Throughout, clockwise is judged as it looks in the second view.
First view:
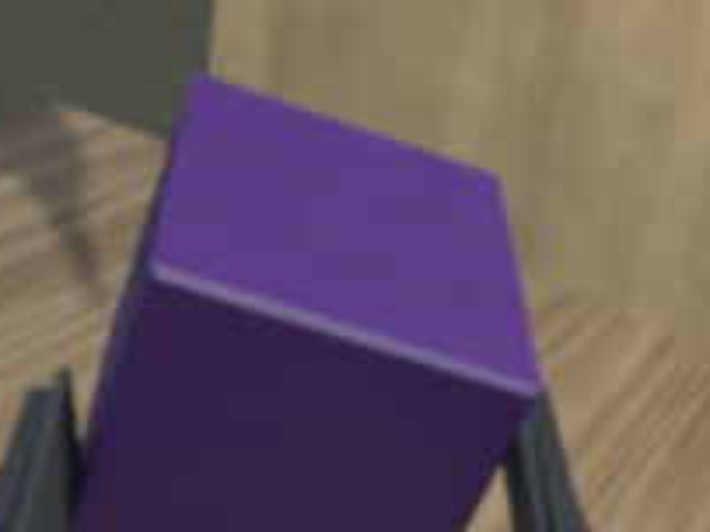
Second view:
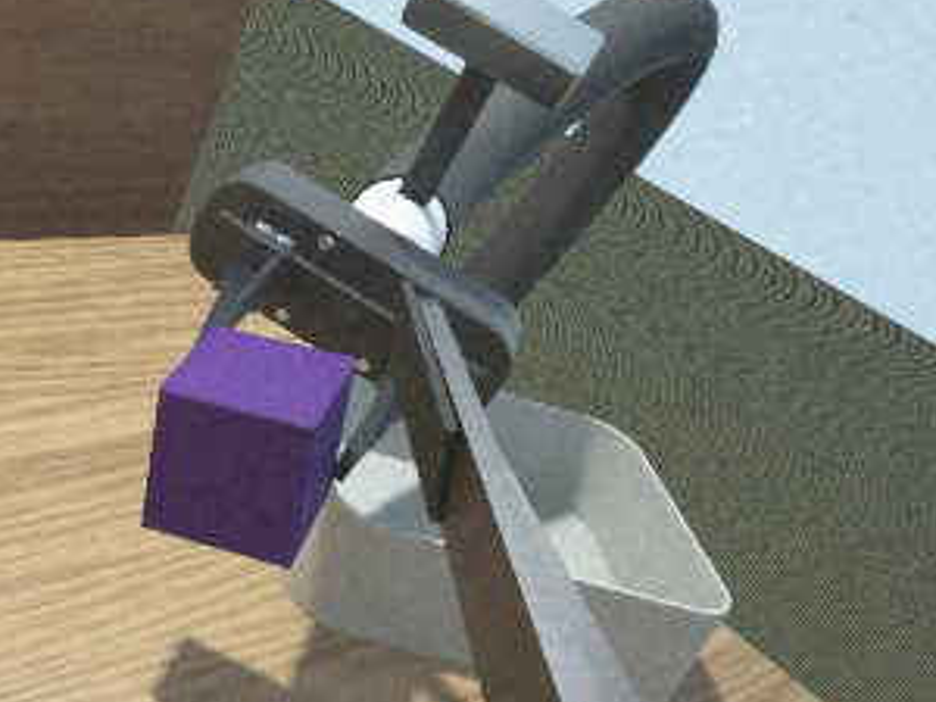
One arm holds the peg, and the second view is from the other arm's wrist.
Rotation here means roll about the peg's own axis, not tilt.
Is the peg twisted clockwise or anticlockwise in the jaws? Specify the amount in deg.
20° anticlockwise
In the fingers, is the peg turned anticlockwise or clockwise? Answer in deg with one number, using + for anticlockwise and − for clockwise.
20
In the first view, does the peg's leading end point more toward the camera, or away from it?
away
